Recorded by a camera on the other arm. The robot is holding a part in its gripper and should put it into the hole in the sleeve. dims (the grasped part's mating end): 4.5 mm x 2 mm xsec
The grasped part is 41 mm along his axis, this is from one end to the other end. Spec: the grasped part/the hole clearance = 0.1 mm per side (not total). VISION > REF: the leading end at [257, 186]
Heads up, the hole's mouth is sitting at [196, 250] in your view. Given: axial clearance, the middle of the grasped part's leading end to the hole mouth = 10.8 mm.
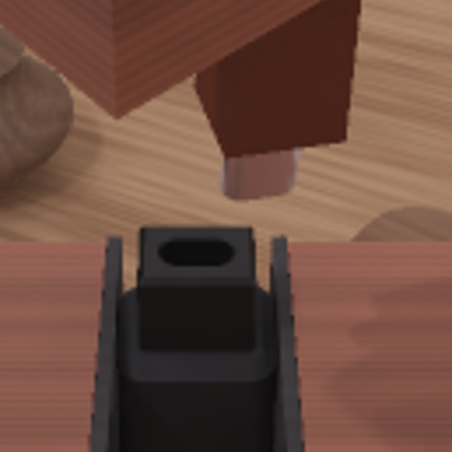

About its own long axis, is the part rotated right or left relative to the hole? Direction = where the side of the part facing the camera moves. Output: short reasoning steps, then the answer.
Across its leading end, its midline runs from [220, 191] to [293, 181]
Matched to the hole, that would run from [218, 183] to [295, 189]
So it's rolled about 17° right
=> Right
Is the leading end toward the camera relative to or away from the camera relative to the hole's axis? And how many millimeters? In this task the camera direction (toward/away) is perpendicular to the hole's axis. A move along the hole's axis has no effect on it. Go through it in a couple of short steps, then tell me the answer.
Leading end at [257, 186], hole at [196, 250]
Gap along the axis ≈ 10.8 mm
Pushed straight in, it lands at [253, 316]
Its miss has a component of 64.7 px toward the camera
Scale that way ≈ 12.34 px/mm
Offset = 64.7 / 12.34 = 5.2 mm
=> Toward, 5.2 mm
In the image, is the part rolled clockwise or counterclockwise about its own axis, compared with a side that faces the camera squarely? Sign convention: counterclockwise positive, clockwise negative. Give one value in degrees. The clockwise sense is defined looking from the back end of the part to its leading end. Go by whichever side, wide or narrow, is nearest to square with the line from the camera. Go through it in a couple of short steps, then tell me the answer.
Across its leading end, its midline runs from [220, 191] to [293, 181]
Square to the camera, that would run from [219, 179] to [295, 193]
So it's rolled about 25° counterclockwise
=> 25
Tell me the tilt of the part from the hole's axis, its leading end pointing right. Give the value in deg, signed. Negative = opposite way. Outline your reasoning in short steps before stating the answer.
Leading end at [257, 186]
10 mm back along its center line: [278, 50]
If it were straight, that would be at [260, 50]
The difference has a component of 17.4 px right
At about 18.42 px/mm, that's 17.4 / 18.42 = 0.9 mm
Its back end leans asin(0.9 / 10) = 5° that way, so its leading end points left
=> -5
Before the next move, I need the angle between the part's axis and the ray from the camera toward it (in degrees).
47°
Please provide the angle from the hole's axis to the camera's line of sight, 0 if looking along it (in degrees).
43°
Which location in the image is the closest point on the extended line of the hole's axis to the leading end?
[196, 123]
